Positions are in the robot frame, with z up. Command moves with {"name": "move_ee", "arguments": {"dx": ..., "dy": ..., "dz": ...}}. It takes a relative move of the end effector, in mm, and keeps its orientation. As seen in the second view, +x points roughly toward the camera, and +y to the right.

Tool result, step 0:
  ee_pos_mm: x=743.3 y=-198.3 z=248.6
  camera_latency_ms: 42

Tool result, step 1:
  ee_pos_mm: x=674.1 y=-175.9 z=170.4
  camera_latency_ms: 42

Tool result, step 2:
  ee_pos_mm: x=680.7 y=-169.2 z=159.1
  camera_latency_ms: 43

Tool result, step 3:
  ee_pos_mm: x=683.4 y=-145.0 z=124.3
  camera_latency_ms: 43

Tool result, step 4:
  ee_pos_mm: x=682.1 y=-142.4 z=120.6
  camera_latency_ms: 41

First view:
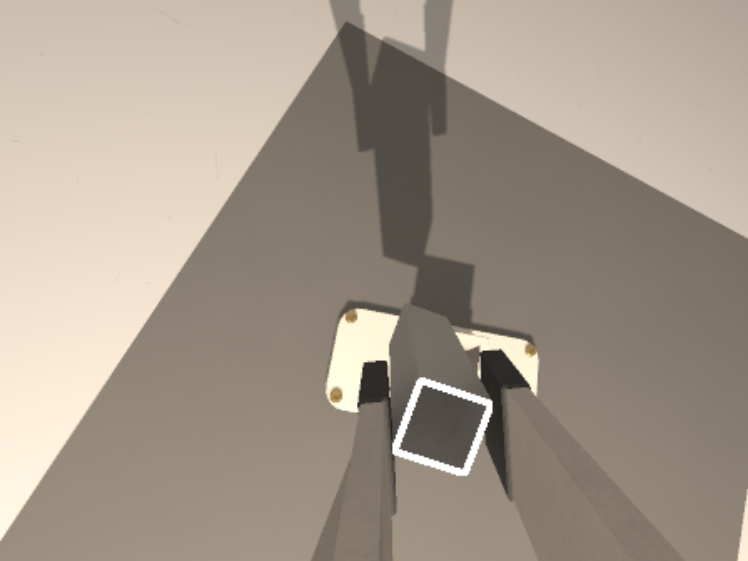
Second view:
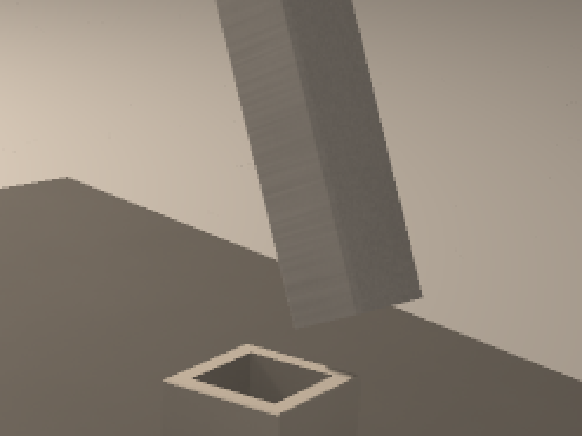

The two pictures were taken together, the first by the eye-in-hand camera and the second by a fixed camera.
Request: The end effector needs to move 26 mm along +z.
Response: {"name": "move_ee", "arguments": {"dx": 0.0, "dy": 0.0, "dz": 26.0}}
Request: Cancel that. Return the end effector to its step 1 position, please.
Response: {"name": "move_ee", "arguments": {"dx": -8.0, "dy": -33.5, "dz": 49.8}}
